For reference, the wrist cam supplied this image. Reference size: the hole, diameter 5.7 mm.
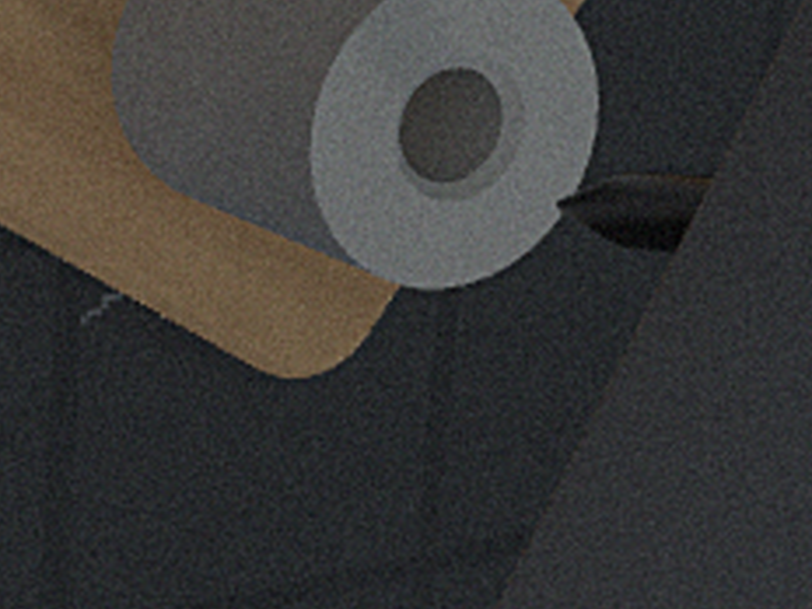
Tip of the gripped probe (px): (561, 204)
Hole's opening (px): (461, 128)
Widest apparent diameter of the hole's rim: 120 px
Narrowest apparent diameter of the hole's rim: 98 px
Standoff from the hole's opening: 6.4 mm
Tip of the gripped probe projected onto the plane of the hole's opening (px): (475, 172)
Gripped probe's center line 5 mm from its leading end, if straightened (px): (631, 231)

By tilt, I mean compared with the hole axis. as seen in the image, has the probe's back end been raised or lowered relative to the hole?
it's been raised.

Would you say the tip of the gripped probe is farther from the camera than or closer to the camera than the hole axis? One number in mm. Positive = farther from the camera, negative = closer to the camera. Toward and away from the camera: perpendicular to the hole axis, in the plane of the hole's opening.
1.7

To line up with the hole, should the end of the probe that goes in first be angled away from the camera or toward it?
toward

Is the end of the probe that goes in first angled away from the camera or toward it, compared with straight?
away
